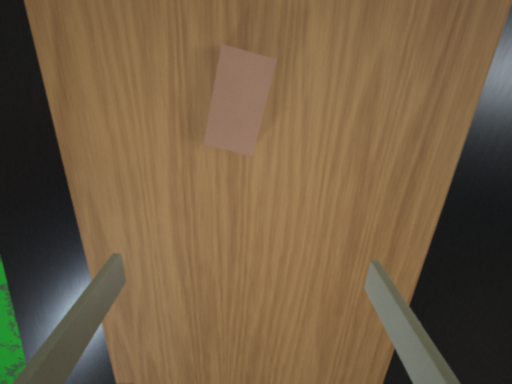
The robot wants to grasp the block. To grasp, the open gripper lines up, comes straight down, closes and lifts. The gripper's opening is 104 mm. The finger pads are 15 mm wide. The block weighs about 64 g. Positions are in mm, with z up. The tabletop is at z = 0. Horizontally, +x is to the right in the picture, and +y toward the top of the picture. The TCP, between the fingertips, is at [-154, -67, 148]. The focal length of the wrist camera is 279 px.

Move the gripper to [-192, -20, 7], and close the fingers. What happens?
It's held firmly, and lifts cleanly.

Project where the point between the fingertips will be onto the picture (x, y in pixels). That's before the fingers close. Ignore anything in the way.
[203, 113]
